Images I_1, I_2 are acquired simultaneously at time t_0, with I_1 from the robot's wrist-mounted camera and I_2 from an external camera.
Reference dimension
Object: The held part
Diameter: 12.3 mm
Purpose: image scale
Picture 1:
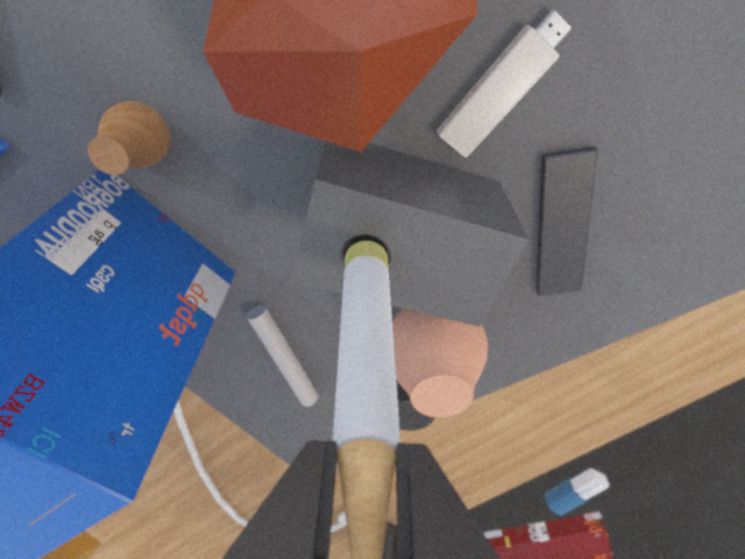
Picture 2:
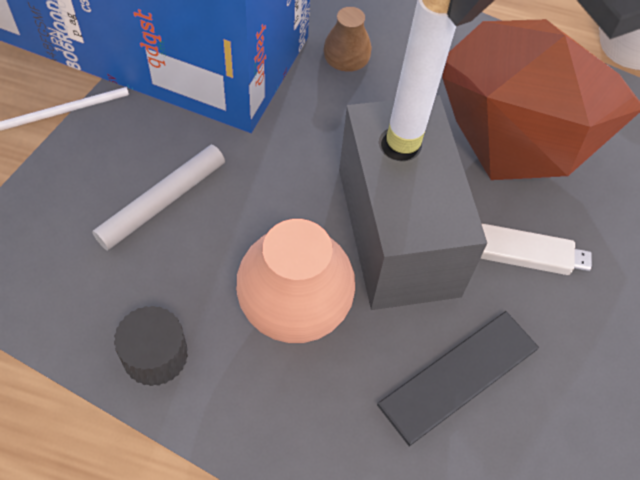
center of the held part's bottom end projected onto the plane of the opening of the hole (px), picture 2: (403, 143)
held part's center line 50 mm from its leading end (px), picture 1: (366, 390)
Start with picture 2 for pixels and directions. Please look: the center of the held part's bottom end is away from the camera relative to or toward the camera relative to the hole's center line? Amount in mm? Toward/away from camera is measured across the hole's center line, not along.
away, 0.3 mm
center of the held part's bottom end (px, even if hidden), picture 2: (403, 140)
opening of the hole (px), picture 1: (365, 256)
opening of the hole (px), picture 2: (400, 143)
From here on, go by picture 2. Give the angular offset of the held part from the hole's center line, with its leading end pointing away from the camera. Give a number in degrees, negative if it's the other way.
1.2
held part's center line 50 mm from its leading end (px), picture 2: (430, 39)
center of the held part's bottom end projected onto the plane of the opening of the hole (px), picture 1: (366, 253)
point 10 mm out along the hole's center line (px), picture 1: (364, 275)
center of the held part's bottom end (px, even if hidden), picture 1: (366, 257)
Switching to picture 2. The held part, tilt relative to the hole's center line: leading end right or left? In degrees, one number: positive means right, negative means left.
-0.9
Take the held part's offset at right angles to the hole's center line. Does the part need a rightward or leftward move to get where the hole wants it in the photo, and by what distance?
Leftward, 0.9 mm
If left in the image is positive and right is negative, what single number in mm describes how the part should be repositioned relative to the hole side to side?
+0.9 mm
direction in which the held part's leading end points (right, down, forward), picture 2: [-0.06, 0.48, 0.88]
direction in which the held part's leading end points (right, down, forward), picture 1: [-0.01, -0.58, 0.81]
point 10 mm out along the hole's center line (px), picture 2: (404, 125)
